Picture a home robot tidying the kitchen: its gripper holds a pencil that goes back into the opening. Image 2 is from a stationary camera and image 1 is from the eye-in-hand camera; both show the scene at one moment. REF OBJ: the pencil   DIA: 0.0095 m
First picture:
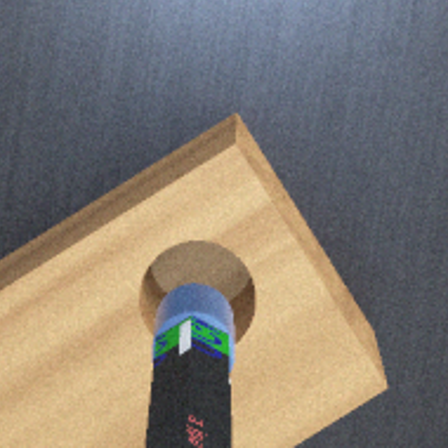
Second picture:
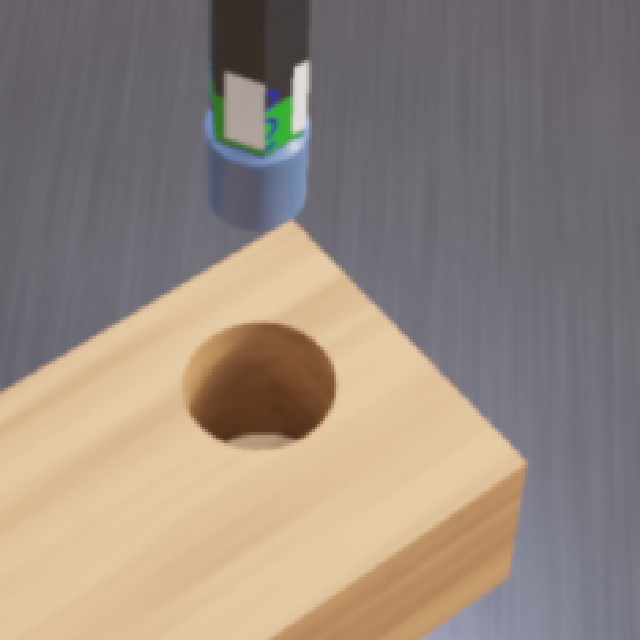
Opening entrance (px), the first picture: (197, 299)
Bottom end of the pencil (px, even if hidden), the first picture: (194, 319)
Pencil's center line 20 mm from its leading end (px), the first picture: (192, 384)
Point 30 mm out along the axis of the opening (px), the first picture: (189, 377)
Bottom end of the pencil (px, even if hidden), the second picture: (256, 197)
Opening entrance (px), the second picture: (259, 384)
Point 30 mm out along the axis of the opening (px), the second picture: (255, 202)
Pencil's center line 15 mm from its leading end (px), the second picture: (257, 97)
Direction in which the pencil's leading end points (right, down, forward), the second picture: [-0.03, 0.60, 0.80]
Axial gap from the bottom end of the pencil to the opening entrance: 24.6 mm
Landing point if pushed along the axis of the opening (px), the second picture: (259, 344)
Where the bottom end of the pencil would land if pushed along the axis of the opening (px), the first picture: (200, 262)

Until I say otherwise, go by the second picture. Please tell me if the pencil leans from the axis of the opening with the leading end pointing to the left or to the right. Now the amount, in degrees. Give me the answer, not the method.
1.4° left

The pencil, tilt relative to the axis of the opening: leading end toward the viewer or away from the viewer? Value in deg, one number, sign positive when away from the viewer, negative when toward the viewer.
1.6

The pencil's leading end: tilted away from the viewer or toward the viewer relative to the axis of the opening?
Away

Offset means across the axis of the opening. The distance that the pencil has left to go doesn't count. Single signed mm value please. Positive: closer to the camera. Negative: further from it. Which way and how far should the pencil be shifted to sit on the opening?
5.0

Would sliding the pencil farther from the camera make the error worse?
Yes
